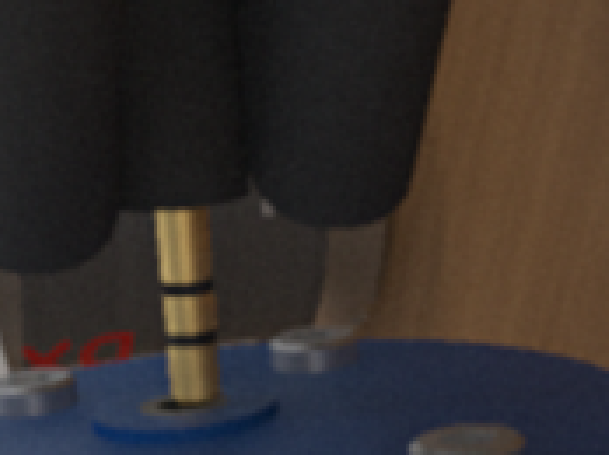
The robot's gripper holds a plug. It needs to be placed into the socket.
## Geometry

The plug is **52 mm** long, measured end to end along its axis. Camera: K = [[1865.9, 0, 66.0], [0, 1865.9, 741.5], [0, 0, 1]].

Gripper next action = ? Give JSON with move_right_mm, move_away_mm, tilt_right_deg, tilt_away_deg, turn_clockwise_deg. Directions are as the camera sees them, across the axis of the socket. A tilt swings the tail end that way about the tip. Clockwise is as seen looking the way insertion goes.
{"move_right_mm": -1.0, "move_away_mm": 0.2, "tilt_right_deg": -1, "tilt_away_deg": 1, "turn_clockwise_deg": 0}
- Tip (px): (197, 401)
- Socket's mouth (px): (183, 404)
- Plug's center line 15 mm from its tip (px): (179, 184)
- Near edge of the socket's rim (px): (184, 410)
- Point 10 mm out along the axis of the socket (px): (170, 262)
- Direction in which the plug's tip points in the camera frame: [0.11, 0.90, 0.41]
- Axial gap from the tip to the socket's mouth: 0.2 mm
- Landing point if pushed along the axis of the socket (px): (197, 403)
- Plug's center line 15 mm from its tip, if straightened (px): (177, 184)
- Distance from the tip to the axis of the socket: 1.0 mm
